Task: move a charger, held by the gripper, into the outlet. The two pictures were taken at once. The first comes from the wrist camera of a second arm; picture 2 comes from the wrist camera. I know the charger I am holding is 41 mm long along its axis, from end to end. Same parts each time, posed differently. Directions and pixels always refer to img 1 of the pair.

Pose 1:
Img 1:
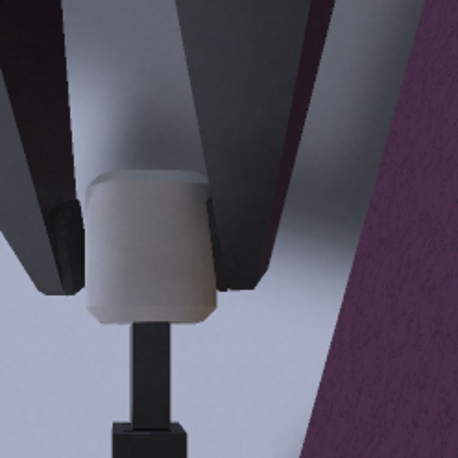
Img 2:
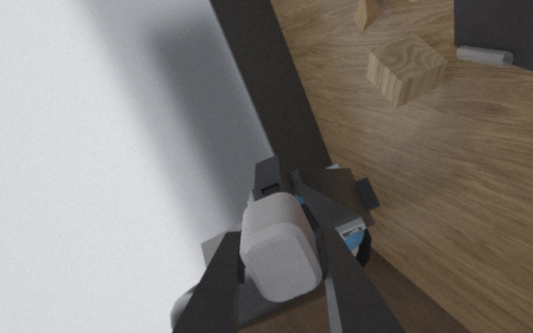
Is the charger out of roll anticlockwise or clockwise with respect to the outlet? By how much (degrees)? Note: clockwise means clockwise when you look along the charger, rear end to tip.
0°
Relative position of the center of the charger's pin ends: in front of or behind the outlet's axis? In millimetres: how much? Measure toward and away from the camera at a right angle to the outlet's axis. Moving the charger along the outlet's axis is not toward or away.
0.0 mm
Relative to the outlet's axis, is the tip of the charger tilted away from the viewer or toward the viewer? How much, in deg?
0°
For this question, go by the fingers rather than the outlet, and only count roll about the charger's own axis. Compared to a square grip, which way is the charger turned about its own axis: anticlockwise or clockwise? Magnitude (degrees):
Anticlockwise, 23°
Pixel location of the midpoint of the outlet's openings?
(147, 427)
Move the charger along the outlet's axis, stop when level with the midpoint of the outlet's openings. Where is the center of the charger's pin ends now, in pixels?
(149, 427)

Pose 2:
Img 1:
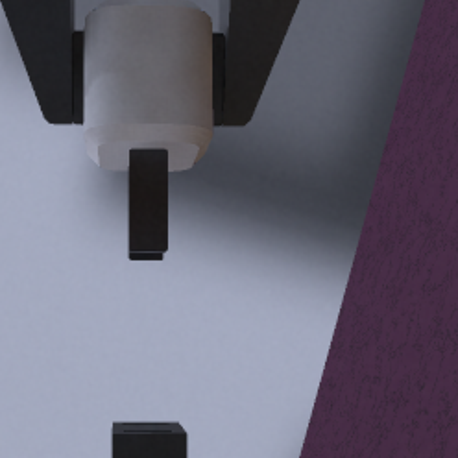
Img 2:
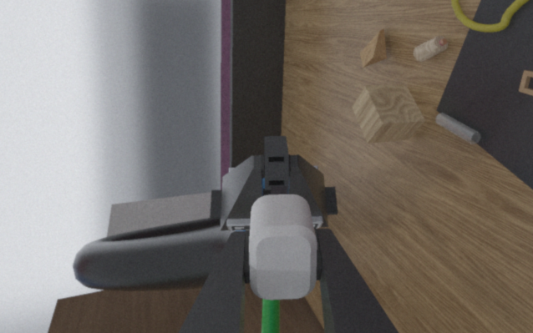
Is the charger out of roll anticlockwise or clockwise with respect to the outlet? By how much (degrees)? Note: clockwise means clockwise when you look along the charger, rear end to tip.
0°
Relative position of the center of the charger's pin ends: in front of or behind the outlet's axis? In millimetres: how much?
0.0 mm
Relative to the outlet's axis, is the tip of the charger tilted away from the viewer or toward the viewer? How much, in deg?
0°
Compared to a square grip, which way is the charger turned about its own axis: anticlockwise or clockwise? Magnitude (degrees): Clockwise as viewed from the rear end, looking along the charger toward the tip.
0°
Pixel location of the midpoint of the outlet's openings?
(147, 427)
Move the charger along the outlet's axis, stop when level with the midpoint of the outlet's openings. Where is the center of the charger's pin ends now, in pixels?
(147, 427)

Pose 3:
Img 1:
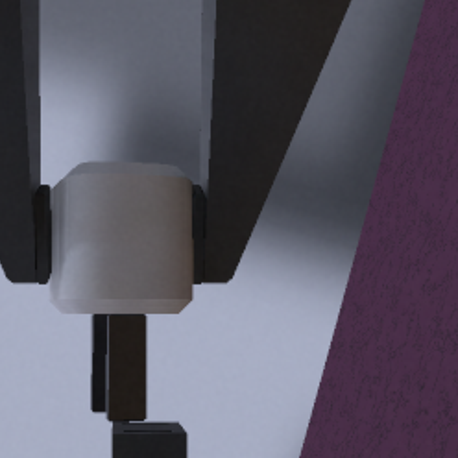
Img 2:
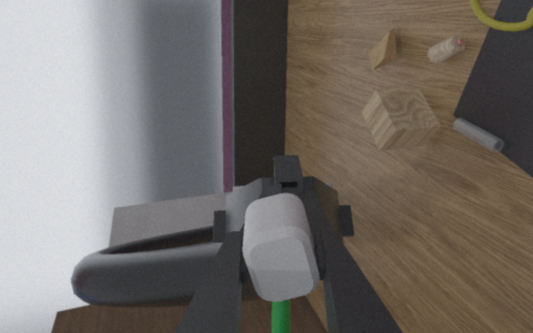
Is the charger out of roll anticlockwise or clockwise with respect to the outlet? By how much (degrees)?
Anticlockwise, 13°
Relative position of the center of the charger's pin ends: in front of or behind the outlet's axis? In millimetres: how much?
Behind, 0.8 mm
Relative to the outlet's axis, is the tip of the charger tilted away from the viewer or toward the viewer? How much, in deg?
Away, 2°
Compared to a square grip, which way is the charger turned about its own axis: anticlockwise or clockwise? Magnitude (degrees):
Anticlockwise, 14°
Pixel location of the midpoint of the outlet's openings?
(147, 427)
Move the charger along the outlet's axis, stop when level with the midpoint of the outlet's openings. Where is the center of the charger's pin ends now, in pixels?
(117, 427)

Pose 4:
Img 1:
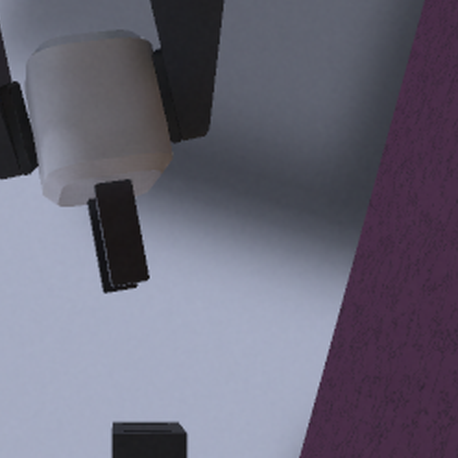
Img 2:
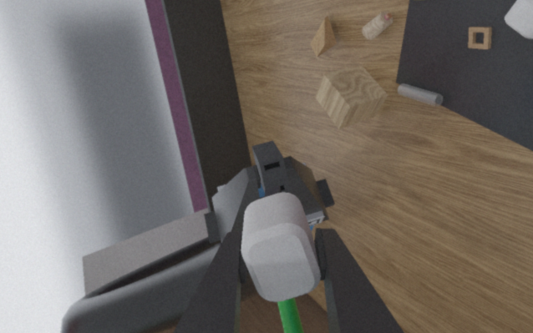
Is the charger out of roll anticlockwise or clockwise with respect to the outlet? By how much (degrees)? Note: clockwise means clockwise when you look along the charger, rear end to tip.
Anticlockwise, 7°
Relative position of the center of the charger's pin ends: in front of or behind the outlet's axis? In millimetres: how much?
Behind, 1.0 mm
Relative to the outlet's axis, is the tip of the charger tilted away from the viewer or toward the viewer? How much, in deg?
0°
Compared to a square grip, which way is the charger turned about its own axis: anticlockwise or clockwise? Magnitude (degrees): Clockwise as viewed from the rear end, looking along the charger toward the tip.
Anticlockwise, 18°
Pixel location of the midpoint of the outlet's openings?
(147, 427)
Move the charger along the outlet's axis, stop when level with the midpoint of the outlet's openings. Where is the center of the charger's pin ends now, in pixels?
(125, 426)

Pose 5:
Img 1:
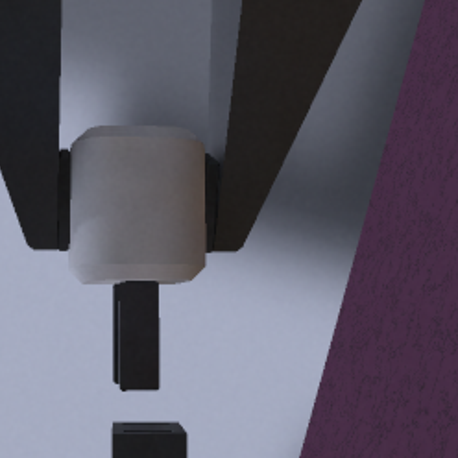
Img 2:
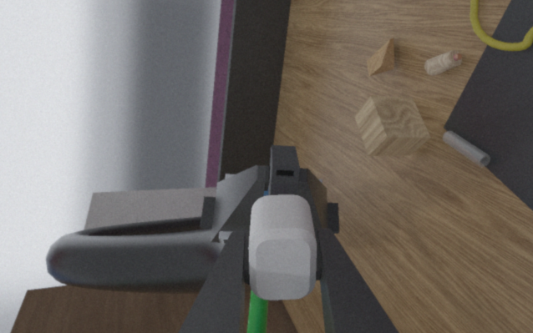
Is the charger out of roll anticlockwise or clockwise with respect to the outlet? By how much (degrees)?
Anticlockwise, 5°
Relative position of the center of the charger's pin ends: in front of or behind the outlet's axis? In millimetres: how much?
In front, 2.4 mm
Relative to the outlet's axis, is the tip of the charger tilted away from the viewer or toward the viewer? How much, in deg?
Away, 2°
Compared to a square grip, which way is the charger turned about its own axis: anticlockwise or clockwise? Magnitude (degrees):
0°
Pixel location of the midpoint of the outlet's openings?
(147, 427)
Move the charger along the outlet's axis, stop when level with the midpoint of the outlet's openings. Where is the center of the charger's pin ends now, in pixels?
(135, 428)

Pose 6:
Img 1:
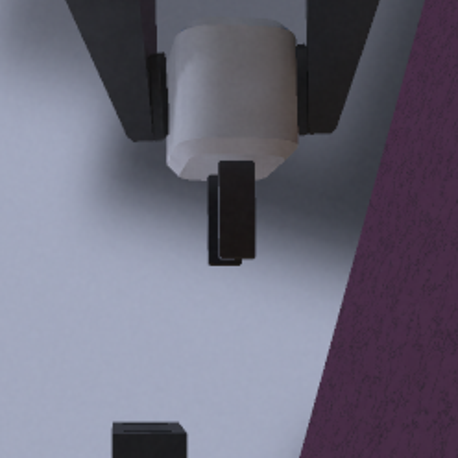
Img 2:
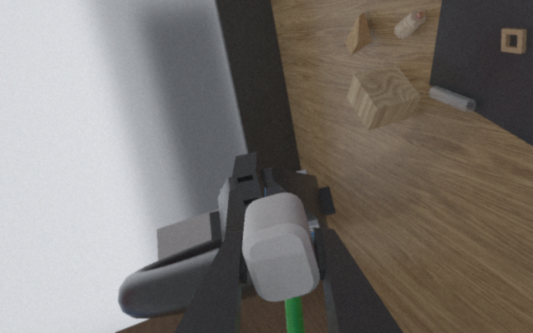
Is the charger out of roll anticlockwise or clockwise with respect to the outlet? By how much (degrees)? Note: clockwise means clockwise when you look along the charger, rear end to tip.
Anticlockwise, 3°
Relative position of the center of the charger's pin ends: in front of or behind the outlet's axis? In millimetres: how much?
Behind, 7.9 mm
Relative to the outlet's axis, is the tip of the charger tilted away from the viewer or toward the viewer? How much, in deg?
0°
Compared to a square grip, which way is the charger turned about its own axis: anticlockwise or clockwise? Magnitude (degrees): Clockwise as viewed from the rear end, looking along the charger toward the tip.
Anticlockwise, 15°
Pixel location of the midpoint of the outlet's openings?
(147, 427)
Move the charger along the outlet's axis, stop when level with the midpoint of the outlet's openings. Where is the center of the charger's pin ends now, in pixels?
(232, 422)
